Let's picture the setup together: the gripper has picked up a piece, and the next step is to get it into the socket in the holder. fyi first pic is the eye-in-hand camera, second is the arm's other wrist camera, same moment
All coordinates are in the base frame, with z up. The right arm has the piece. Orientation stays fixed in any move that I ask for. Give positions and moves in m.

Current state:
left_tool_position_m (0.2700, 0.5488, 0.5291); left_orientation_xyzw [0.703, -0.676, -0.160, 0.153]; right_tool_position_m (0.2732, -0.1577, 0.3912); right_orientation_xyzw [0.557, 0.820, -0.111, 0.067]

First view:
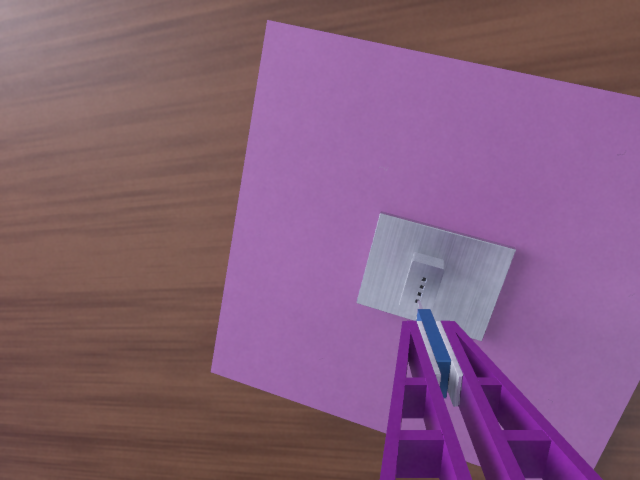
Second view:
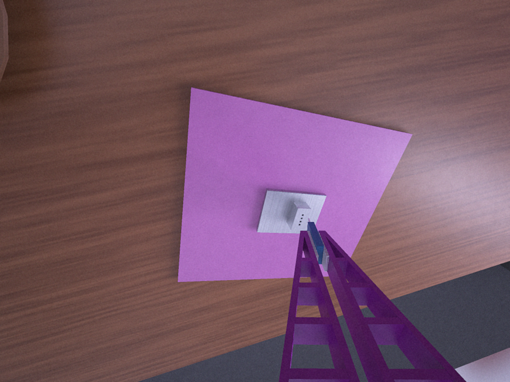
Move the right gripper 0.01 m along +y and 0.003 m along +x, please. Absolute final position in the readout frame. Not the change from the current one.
(0.2762, -0.1477, 0.3912)
